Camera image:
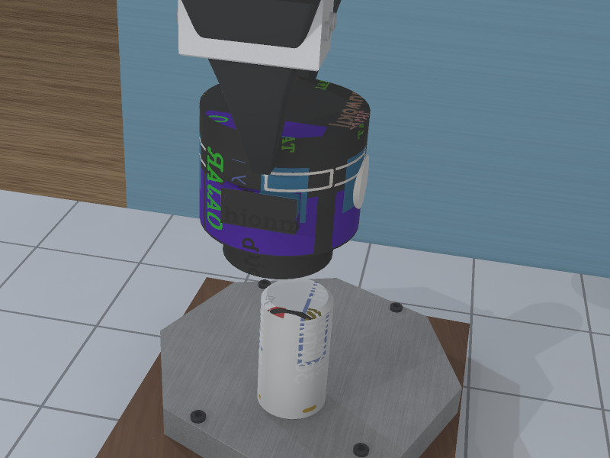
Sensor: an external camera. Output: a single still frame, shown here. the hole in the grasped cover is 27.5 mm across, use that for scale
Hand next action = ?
Shift the grasped cover 8 mm to the right and 7 mm further from the camera. Then push it straight on.
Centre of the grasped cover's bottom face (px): (277, 250)
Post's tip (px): (297, 294)
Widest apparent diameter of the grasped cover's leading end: 109 px
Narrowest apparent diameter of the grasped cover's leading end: 55 px
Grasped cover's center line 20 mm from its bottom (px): (280, 196)
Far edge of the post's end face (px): (298, 277)
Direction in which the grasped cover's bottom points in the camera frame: [-0.06, 0.87, 0.48]
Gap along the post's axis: 22 mm
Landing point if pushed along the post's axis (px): (275, 305)
